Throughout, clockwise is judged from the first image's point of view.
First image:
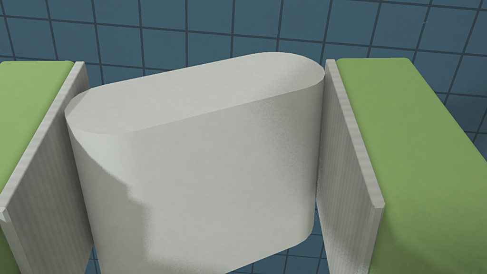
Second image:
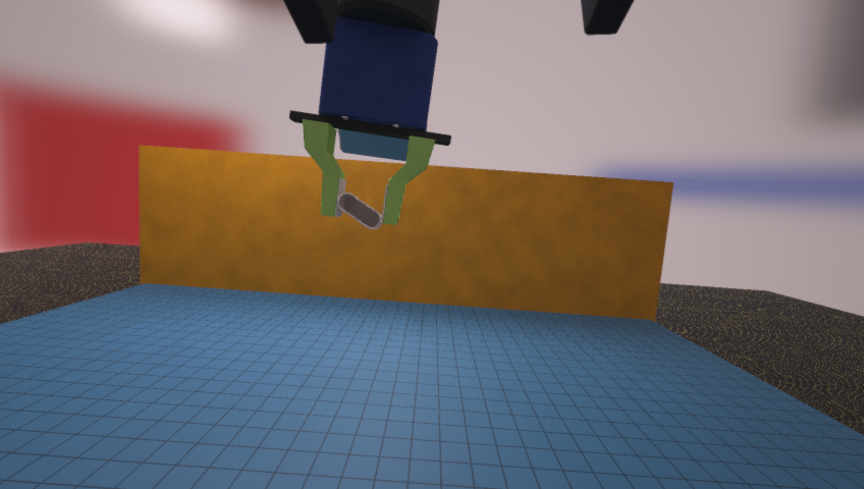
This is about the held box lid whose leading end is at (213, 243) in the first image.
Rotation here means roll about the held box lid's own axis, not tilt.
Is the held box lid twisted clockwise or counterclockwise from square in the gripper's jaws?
counterclockwise

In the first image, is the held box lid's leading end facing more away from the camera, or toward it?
away

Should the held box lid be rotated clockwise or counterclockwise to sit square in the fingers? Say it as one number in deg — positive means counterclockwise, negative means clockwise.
-27
